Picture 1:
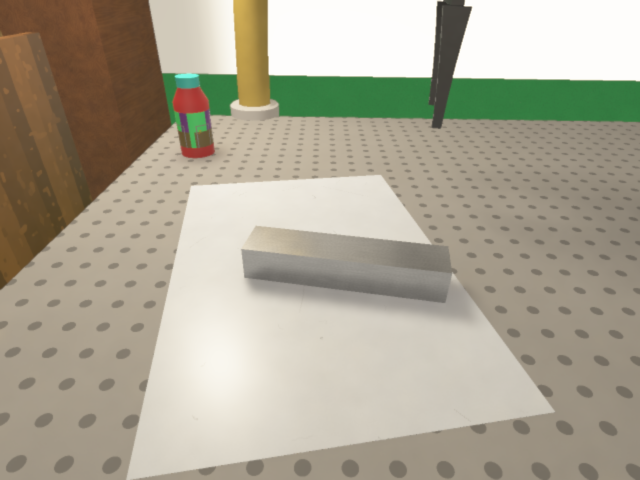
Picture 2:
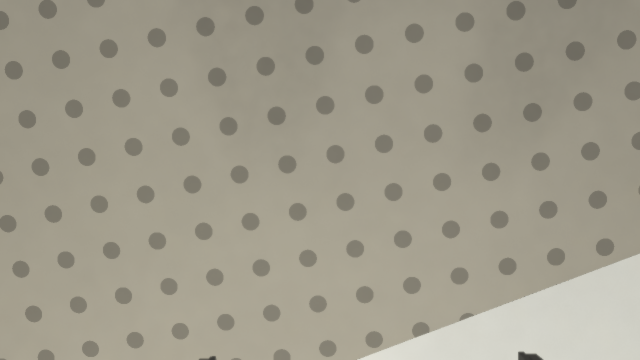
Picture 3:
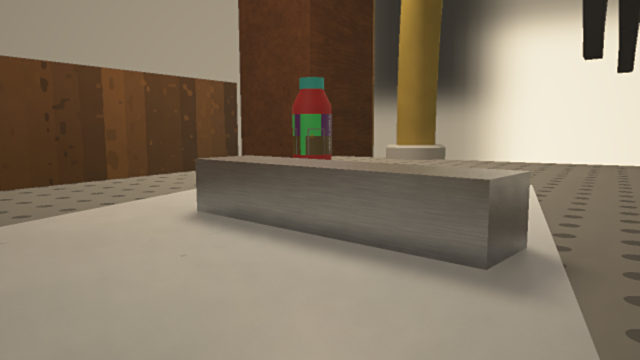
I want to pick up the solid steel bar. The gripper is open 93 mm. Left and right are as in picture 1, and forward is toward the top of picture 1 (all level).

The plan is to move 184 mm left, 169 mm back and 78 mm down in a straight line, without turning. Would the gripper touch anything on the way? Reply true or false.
true
